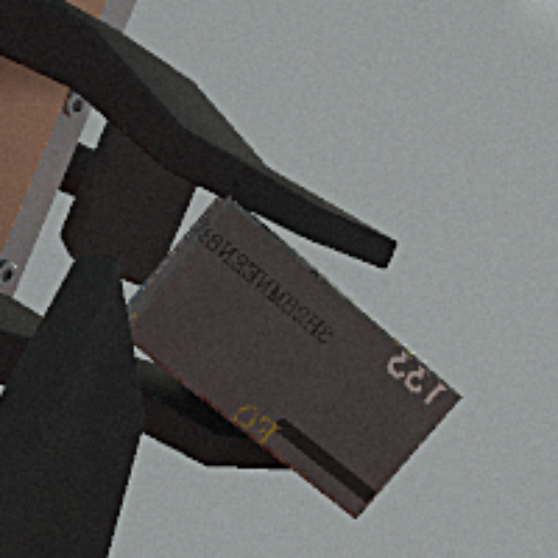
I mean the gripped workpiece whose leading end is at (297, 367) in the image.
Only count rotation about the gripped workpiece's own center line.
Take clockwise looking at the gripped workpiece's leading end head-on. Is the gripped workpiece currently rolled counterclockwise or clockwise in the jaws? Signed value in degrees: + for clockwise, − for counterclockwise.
16.4
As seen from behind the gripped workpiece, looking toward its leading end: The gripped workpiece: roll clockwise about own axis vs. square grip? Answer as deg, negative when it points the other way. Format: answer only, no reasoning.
-16.4
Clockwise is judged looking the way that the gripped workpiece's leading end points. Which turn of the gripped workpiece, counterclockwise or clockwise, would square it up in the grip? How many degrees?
16.4 degrees clockwise
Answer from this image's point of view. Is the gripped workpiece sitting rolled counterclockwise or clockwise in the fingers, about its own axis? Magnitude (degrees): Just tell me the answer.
16.4 degrees clockwise
